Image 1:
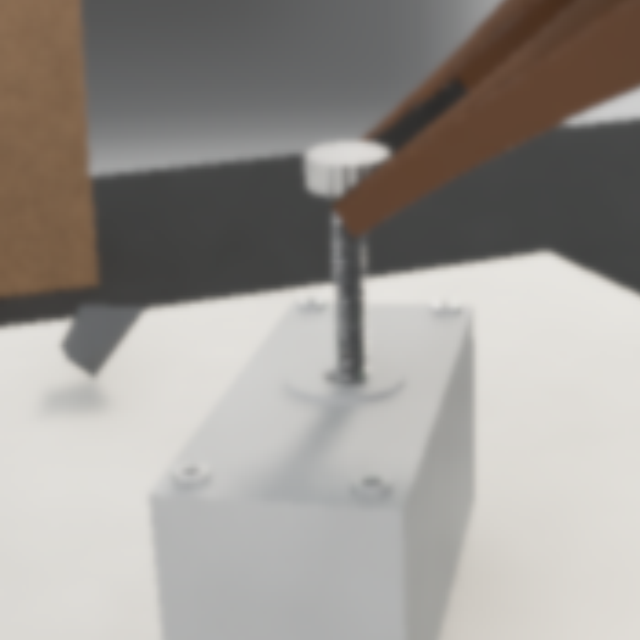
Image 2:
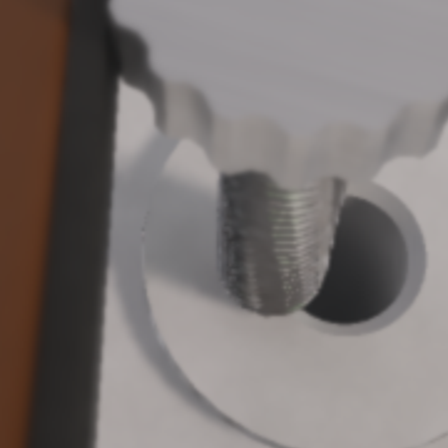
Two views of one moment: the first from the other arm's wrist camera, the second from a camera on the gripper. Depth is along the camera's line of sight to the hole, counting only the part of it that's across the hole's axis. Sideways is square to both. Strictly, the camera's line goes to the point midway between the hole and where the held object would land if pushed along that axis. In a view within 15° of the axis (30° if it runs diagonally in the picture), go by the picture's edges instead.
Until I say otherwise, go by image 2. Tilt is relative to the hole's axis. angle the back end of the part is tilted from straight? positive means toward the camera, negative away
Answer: +2°
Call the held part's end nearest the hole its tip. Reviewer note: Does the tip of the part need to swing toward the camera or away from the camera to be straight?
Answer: The tip needs to swing 2° toward the camera.
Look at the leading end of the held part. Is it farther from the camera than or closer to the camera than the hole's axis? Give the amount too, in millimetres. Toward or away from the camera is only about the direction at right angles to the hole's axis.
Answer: closer, 2.4 mm
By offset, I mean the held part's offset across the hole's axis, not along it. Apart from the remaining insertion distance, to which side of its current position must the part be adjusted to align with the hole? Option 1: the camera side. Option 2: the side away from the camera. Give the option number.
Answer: 2
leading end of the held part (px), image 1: [352, 381]
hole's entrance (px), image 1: [345, 375]
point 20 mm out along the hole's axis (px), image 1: [342, 271]
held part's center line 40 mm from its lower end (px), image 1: [347, 170]
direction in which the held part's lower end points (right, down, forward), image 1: [0.02, 0.97, 0.26]
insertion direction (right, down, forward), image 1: [0.03, 0.98, 0.19]
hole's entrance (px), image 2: [344, 254]
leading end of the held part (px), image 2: [271, 265]
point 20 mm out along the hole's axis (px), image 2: [407, 137]
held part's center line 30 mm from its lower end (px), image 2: [296, 68]
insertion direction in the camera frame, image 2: [-0.07, 0.33, 0.94]
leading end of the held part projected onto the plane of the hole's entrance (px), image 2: [270, 266]
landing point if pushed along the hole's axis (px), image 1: [352, 382]
